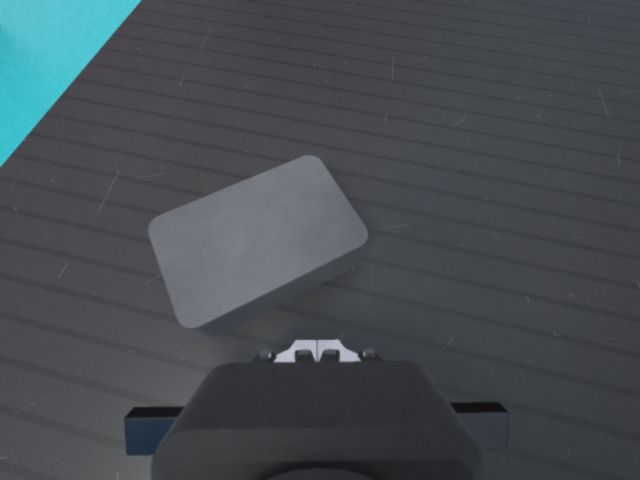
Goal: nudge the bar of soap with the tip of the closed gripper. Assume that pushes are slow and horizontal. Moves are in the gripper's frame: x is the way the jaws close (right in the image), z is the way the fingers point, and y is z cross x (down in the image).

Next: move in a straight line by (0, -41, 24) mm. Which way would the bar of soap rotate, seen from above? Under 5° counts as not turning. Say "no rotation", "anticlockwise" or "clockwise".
anticlockwise

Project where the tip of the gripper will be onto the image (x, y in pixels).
(316, 253)
